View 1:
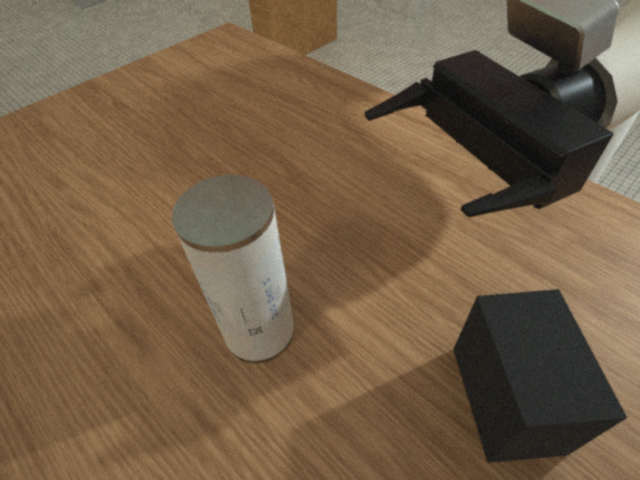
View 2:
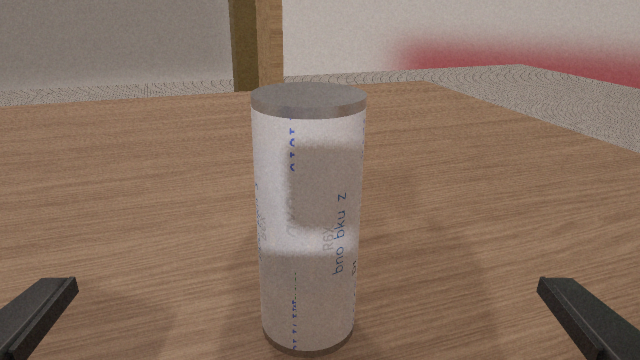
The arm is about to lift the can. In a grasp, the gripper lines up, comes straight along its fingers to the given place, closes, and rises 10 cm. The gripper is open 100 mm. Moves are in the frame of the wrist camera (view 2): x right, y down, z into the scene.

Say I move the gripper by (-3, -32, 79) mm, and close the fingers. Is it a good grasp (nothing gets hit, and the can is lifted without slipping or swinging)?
No.
